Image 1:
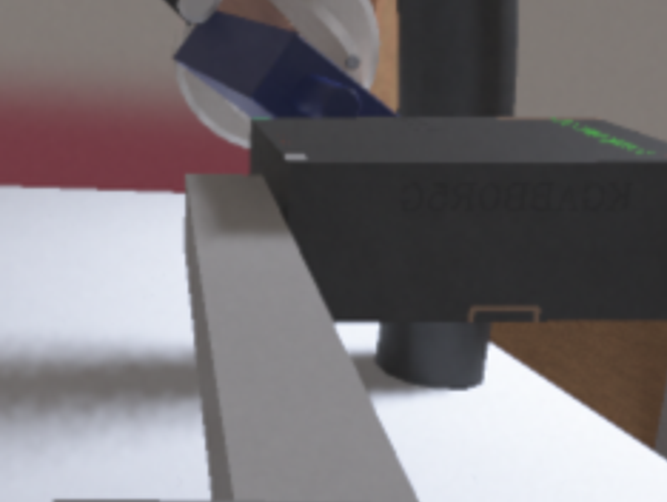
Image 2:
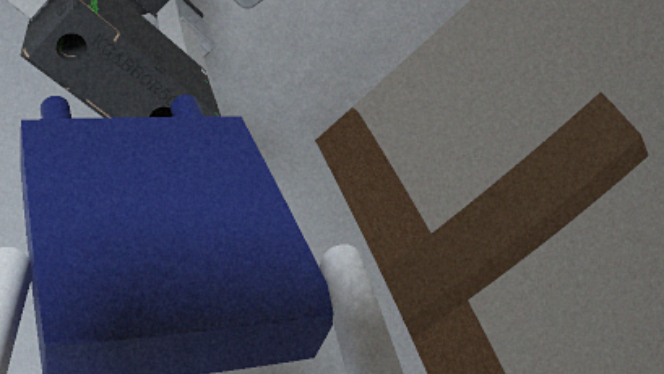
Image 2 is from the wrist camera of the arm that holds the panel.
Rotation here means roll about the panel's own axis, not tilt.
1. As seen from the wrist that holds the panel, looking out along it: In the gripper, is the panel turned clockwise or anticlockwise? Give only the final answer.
clockwise
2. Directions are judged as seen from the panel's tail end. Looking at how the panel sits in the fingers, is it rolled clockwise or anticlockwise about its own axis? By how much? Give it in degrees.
10° clockwise
